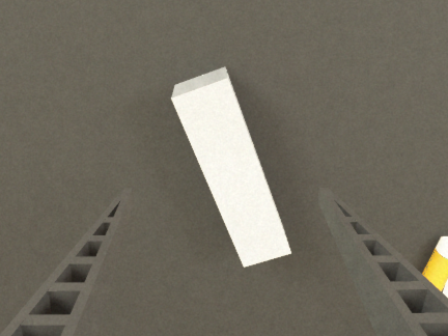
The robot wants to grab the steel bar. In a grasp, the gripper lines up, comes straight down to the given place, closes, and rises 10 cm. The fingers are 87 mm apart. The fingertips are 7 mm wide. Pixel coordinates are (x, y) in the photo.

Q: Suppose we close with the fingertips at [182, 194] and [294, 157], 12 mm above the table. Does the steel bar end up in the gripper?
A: Yes
